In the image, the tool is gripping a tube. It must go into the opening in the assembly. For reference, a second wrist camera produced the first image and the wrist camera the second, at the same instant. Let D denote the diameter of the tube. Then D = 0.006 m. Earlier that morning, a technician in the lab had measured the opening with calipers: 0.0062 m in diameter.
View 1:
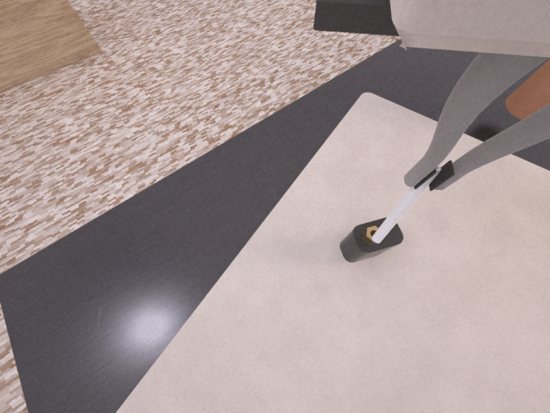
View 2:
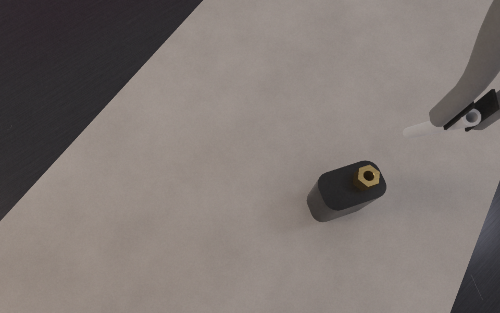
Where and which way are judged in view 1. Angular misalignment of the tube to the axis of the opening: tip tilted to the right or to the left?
Left
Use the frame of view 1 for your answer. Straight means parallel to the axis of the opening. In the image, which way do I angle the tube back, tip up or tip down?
Tip up
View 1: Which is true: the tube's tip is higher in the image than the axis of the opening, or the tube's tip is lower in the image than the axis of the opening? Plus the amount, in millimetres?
13.3 mm lower
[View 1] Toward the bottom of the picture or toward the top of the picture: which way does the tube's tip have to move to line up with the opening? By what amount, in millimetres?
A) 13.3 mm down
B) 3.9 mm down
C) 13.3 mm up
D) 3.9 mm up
C
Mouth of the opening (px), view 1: x=374, y=233
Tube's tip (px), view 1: x=376, y=239
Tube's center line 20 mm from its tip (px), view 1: x=391, y=220
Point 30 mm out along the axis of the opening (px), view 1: x=391, y=220
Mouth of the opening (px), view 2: x=368, y=175
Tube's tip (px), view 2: x=408, y=132
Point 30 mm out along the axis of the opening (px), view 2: x=389, y=158
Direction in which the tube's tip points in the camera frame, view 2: [0.15, 0.02, 0.99]
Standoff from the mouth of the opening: 30.1 mm
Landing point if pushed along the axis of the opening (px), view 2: x=386, y=153
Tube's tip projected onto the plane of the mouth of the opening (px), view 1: x=360, y=249
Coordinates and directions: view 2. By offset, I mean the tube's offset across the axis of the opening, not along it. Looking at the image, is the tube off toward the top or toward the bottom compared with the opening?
It's off toward the top of the image.
